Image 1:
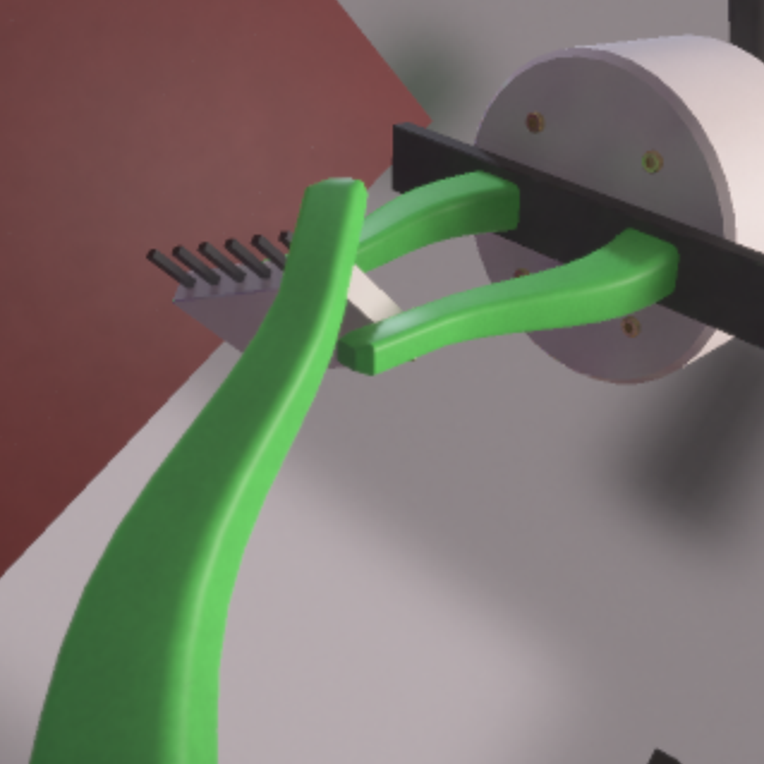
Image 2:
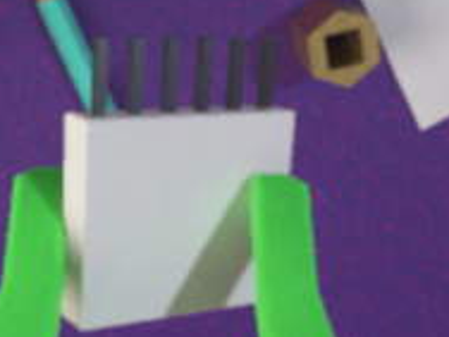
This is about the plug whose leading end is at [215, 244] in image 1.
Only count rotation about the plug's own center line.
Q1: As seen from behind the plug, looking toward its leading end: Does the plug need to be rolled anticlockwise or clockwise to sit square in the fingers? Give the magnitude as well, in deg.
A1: anticlockwise, 29.1 deg
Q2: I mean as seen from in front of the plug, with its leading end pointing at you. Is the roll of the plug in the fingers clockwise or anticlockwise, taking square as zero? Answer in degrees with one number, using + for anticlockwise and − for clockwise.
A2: 29.1
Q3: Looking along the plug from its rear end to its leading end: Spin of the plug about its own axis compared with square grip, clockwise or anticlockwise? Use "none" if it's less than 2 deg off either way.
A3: clockwise
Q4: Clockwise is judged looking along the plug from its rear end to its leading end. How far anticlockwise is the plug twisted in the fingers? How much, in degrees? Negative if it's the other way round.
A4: -29.1
